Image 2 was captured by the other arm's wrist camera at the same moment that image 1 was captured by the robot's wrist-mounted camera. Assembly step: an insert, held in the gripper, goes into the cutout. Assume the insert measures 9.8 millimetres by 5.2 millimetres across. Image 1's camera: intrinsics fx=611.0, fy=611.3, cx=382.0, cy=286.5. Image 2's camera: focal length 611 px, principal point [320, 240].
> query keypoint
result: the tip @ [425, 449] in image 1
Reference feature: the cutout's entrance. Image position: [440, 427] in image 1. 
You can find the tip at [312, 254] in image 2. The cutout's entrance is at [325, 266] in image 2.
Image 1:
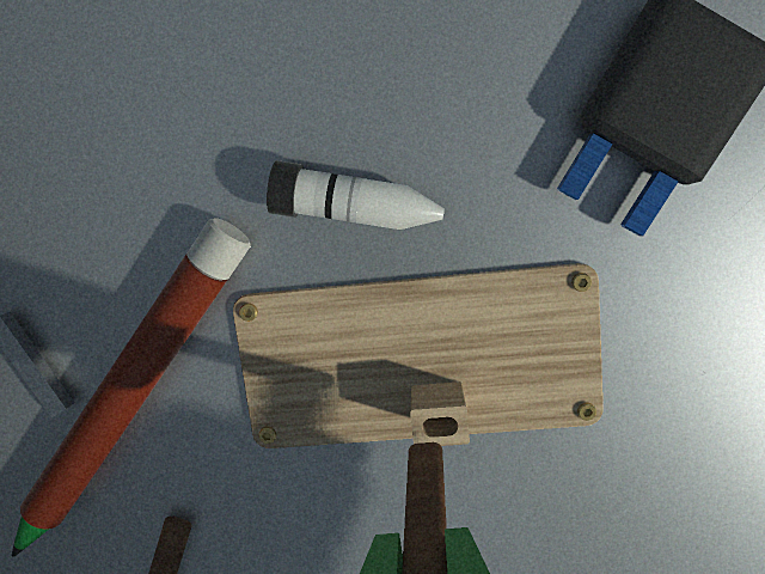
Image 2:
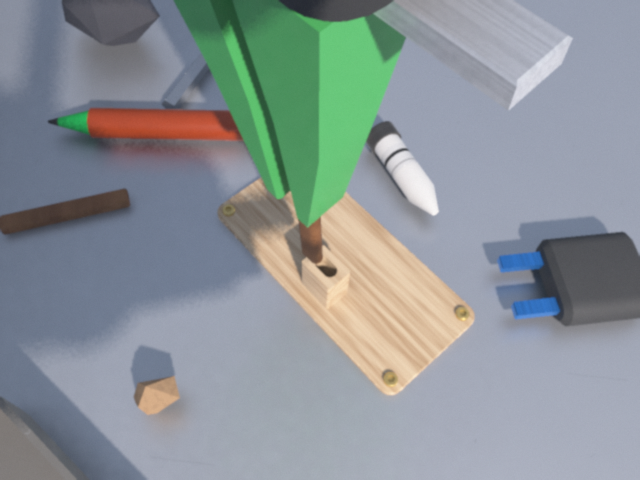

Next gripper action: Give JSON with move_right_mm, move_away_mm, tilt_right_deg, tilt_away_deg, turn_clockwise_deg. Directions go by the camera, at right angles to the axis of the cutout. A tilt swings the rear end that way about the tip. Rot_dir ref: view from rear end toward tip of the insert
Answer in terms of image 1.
{"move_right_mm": 4.6, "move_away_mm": -3.4, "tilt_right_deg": 1, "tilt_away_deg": -3, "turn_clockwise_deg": 1}
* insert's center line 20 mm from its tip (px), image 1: [425, 490]
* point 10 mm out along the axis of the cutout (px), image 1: [441, 442]
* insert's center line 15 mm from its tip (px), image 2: [310, 236]
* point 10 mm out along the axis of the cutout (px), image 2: [326, 254]
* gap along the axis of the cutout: 7.3 mm
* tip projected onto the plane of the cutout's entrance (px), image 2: [312, 263]
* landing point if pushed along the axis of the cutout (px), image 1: [425, 438]
